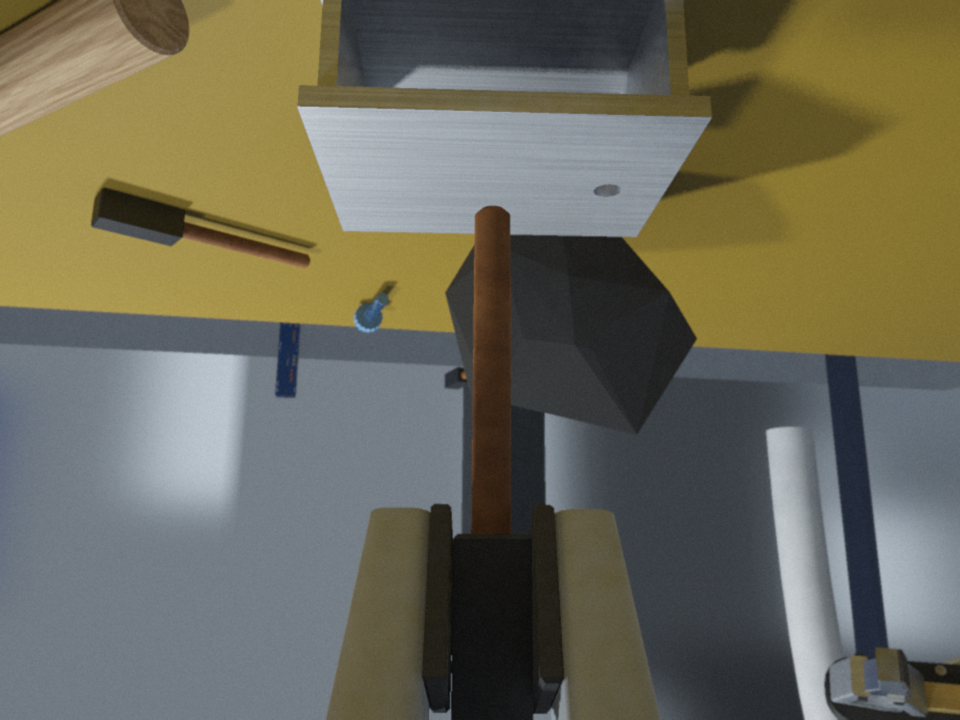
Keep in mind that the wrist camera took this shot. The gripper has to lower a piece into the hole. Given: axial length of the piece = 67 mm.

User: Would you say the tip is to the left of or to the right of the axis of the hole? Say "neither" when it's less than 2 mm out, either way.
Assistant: Left
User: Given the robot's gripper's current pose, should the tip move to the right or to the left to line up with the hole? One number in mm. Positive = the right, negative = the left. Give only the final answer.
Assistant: 18
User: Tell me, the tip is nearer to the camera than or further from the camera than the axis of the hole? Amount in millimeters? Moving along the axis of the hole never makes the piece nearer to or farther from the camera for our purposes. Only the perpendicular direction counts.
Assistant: 35 mm nearer
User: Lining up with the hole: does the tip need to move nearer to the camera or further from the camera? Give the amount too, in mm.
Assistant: 35 mm further
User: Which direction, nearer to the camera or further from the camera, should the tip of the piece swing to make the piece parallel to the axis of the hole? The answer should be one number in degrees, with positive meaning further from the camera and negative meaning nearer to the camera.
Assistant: 0
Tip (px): [492, 210]
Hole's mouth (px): [607, 190]
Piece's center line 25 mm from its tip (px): [491, 389]
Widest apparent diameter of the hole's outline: 28 px
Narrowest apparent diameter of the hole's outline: 12 px
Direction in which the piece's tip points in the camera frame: [0.01, -0.97, 0.22]
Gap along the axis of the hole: 19 mm
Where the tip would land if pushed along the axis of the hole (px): [493, 86]
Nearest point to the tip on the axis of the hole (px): [611, 287]
